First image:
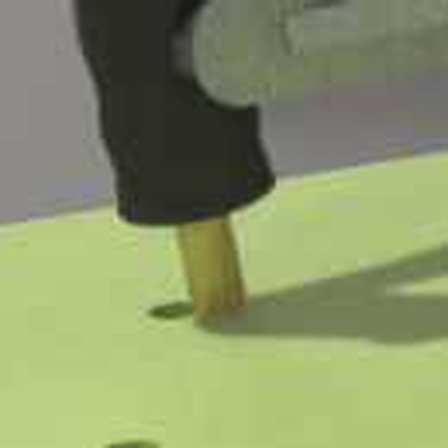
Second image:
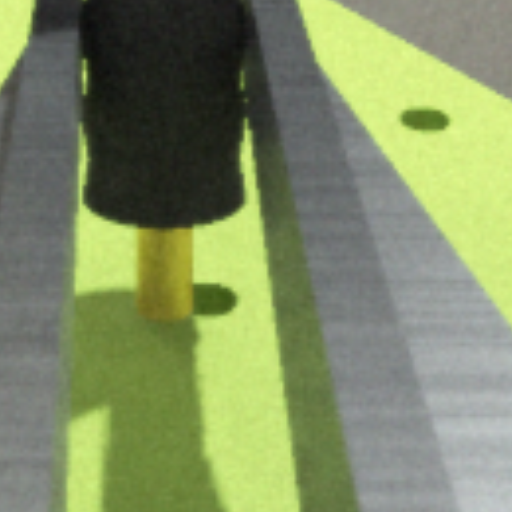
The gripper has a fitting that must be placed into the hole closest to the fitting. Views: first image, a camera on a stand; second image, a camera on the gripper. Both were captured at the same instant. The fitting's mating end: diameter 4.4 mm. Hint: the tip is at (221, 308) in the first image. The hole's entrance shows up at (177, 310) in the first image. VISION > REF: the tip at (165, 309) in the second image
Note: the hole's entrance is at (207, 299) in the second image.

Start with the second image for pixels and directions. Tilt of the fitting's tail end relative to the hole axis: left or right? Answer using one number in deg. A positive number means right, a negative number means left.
-1

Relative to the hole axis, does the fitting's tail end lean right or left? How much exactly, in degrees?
Left, 1°

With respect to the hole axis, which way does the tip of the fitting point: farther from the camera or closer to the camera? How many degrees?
Closer, 8°

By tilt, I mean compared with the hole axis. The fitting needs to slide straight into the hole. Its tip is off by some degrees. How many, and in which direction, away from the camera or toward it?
8 degrees, toward the camera.

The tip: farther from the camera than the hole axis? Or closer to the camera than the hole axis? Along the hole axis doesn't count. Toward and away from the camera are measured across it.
Closer

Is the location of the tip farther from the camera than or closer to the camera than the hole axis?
Closer
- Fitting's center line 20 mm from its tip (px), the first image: (168, 68)
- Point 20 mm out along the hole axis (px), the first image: (153, 62)
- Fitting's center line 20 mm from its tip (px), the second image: (163, 66)
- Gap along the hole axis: 0 mm
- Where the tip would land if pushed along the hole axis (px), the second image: (164, 314)
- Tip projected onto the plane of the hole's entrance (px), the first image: (221, 313)
